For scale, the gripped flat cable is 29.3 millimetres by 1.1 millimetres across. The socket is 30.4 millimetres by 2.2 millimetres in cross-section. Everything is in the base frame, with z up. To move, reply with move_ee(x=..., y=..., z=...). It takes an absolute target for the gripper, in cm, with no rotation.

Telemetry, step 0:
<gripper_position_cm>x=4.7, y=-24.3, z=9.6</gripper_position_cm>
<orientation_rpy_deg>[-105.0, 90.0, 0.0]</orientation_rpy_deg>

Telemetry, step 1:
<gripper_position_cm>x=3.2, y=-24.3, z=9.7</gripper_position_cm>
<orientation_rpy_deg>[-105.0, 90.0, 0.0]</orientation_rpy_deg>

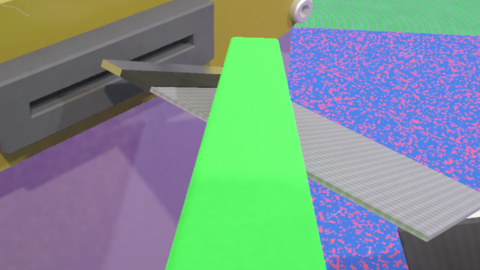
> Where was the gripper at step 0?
x=4.7, y=-24.3, z=9.6
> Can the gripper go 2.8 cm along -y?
move_ee(x=3.2, y=-27.1, z=9.7)
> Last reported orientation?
[-105.0, 90.0, 0.0]
